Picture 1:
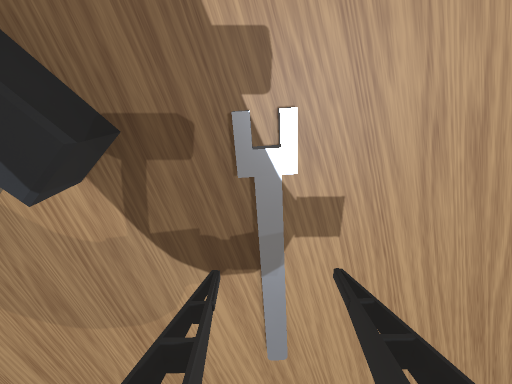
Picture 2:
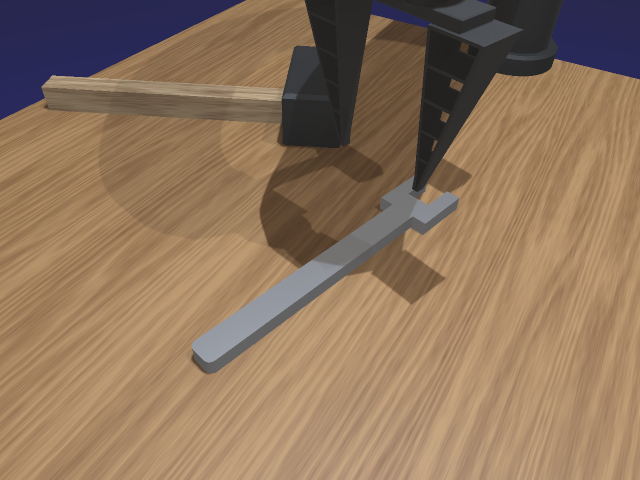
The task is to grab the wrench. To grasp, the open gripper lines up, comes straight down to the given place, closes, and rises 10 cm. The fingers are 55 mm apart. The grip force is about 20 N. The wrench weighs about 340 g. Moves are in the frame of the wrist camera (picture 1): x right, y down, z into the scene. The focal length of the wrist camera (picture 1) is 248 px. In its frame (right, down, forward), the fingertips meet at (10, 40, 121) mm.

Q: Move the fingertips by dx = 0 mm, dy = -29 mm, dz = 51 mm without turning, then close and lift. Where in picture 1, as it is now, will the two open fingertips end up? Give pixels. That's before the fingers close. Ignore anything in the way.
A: (231, 208) and (310, 207)

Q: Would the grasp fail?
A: No.

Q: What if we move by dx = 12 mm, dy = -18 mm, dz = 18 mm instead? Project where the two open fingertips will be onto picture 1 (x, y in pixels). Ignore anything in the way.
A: (246, 232) and (344, 230)

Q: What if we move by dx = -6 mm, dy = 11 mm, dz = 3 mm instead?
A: (208, 295) and (318, 293)

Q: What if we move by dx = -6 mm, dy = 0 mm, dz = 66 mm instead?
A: (225, 245) and (298, 244)

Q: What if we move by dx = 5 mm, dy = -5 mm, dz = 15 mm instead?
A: (233, 256) and (334, 255)

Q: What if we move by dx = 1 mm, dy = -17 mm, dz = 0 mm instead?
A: (221, 239) and (334, 237)

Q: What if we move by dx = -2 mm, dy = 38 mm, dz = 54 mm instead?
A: (228, 303) and (306, 301)

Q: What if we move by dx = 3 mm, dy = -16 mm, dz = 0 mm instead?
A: (225, 241) and (338, 239)
